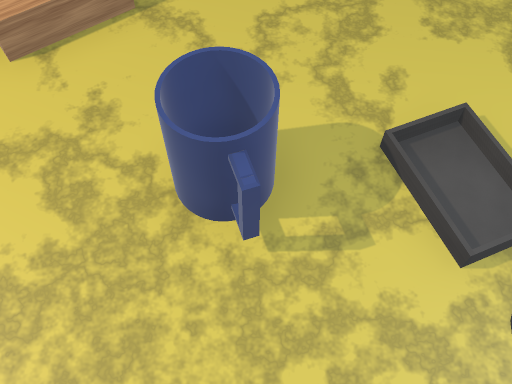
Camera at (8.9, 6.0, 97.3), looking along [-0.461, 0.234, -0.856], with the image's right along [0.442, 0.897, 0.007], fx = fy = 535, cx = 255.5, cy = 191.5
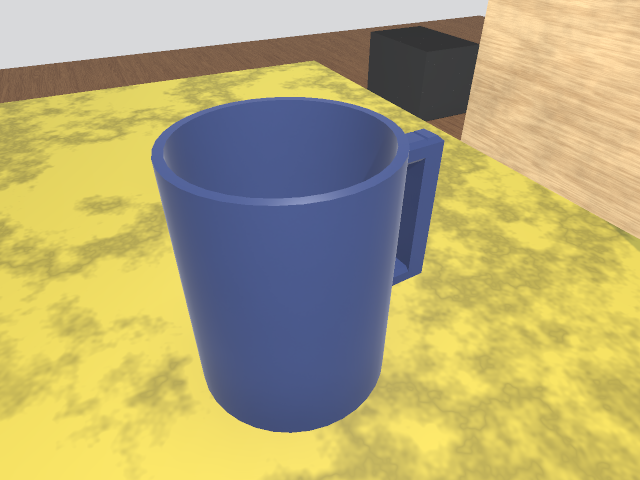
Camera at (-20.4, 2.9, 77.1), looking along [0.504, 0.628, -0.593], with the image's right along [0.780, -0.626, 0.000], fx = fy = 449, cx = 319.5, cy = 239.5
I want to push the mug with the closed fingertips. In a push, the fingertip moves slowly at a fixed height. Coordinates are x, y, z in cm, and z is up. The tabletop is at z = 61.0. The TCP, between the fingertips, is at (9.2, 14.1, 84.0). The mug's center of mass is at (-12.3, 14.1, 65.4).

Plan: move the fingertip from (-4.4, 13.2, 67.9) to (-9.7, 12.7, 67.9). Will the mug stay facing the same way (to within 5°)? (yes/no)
no
